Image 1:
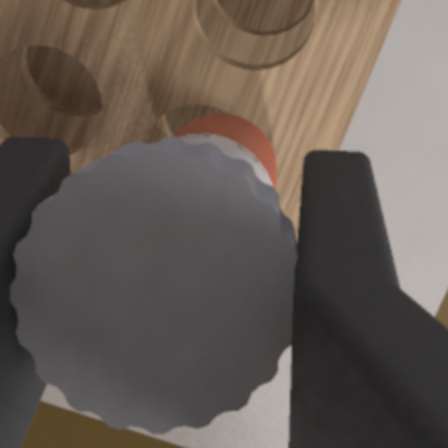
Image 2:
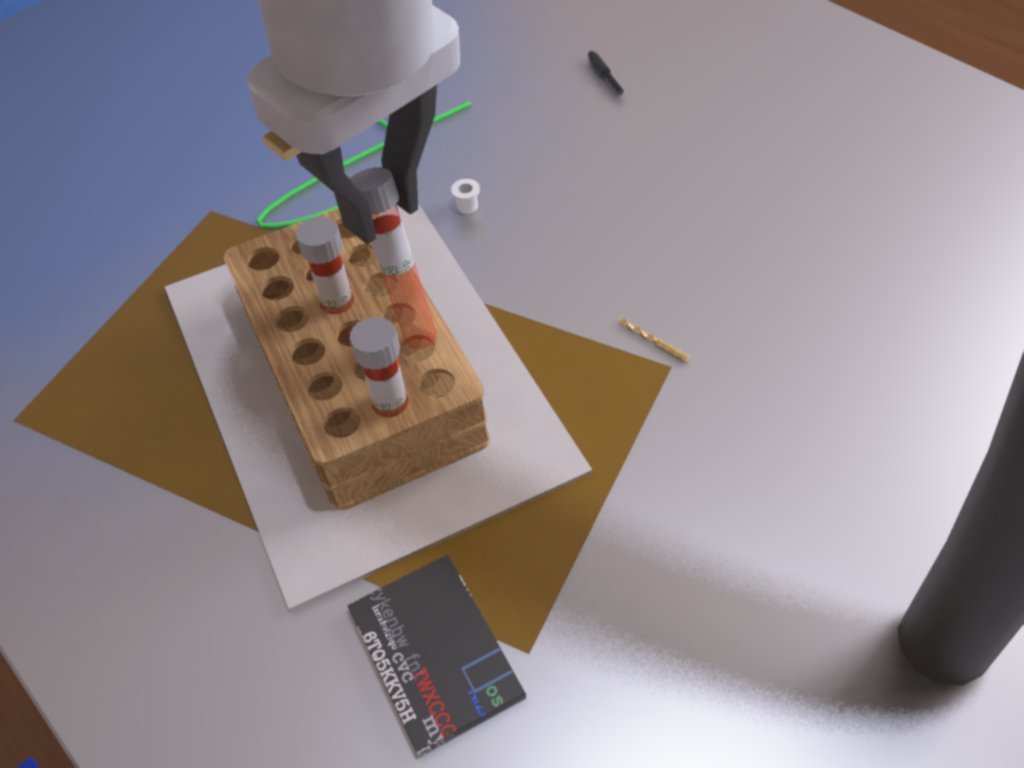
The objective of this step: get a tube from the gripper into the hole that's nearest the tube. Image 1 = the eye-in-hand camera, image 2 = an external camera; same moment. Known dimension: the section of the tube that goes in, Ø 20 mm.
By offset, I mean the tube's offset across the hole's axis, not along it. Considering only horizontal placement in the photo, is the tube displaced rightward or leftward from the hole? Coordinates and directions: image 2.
It's displaced rightward.
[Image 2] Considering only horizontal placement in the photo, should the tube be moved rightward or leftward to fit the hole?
It should be moved leftward.
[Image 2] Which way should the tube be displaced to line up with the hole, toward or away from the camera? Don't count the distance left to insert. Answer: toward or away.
toward
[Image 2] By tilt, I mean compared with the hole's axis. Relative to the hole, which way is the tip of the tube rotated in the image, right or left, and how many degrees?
Right, 6 degrees
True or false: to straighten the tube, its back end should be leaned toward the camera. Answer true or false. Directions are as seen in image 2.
true
